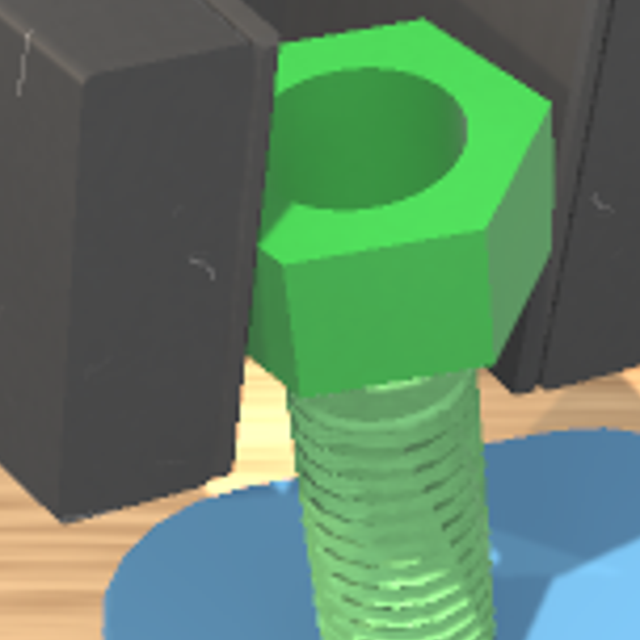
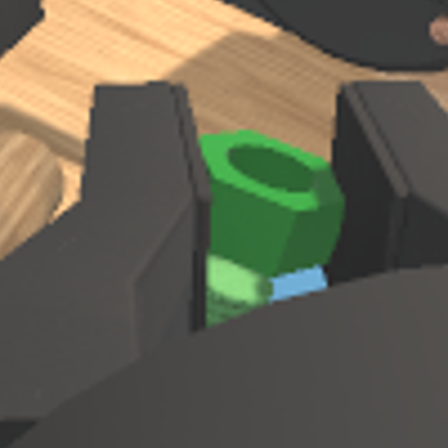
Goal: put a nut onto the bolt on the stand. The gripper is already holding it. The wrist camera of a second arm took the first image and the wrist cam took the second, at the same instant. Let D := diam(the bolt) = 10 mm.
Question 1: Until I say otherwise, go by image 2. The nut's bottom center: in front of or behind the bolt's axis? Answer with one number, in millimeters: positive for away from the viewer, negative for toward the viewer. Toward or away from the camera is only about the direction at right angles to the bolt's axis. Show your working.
Image 2: bottom at (249, 234), bolt at (234, 275)
Image 1: bottom at (370, 277), bolt at (378, 359)
Let g be the gap along the axis, d the offset away from image 2's camera, and s the offset to the right in image 2
s ≈ 0.0 mm
In image 2 it looks 4.8 mm out along the axis: 0.88 g + 0.48 d = 4.8
In image 1 it looks 4.0 mm out along the axis: 0.74 g - 0.66 d - 0.12 s = 4.0
Solving: g = 5.4 mm, d = 0.0 mm
Answer: 0.0

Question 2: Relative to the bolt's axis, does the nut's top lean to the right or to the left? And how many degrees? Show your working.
Bottom at (249, 234)
10 mm back along its center line: (276, 155)
If it were straight, that would be at (277, 155)
The difference has a component of 0.3 px to the left
At about 9.34 px/mm, that's 0.3 / 9.34 = 0.0 mm
Its top leans asin(0.0 / 10) = 0° that way
Answer: 0°

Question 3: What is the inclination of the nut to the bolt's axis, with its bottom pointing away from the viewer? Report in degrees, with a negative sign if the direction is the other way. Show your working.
Bottom at (249, 234)
10 mm back along its center line: (276, 155)
If it were straight, that would be at (277, 155)
The difference has a component of 0.1 px toward the viewer
At about 3.49 px/mm, that's 0.1 / 3.49 = 0.0 mm
Its top leans asin(0.0 / 10) = 0° that way
Answer: 0
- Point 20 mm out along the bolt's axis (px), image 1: (342, 28)
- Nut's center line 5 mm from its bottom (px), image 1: (361, 196)
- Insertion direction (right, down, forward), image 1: [0.10, 0.61, 0.79]
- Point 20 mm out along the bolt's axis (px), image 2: (290, 117)
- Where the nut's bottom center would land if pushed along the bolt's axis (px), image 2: (234, 274)
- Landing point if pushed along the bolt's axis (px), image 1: (379, 359)

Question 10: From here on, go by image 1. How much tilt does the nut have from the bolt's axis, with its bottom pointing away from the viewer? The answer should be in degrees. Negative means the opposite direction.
0
